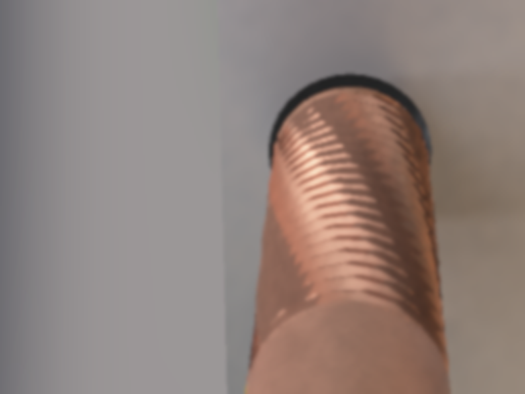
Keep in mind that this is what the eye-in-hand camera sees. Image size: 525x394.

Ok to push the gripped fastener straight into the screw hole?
Yes. It's lined up and straight, so guide it straight in.
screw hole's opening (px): (350, 151)
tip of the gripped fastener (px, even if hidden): (350, 156)
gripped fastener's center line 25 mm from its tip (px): (349, 235)
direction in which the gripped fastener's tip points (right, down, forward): [-0.03, -0.25, 0.97]
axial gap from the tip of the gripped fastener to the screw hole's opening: 1.1 mm
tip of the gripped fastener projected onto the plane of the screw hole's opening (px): (350, 153)
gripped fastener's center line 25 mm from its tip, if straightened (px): (349, 234)
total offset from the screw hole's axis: 0.3 mm
